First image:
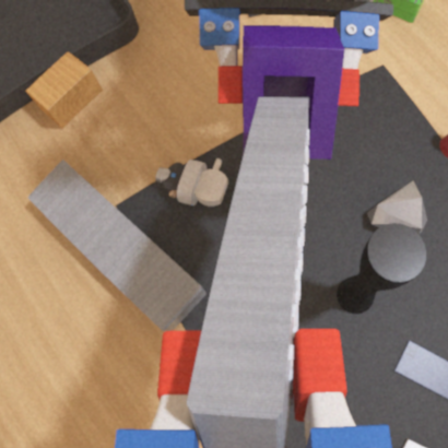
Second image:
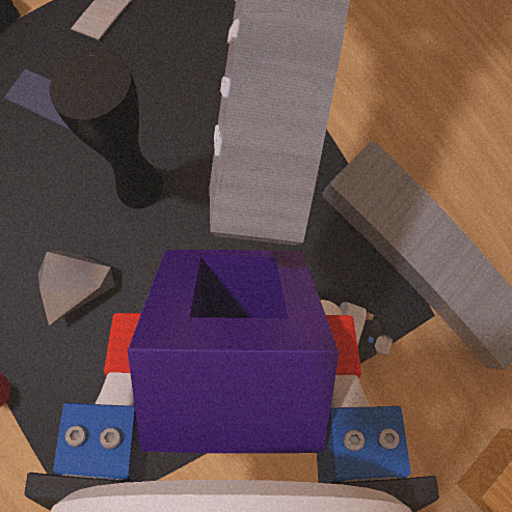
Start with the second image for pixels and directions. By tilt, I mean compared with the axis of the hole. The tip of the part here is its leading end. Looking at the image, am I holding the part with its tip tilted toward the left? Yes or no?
Yes
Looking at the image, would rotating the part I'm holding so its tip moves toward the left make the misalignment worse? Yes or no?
Yes
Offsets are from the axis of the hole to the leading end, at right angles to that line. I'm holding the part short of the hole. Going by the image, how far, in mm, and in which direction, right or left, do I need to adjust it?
2.3 mm, left
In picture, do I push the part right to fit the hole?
No
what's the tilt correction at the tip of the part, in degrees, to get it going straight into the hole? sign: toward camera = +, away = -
+2°
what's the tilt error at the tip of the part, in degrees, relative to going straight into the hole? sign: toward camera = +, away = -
-2°
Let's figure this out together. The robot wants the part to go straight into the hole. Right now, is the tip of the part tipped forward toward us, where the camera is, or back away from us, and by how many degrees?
Back away from us, 2 degrees.
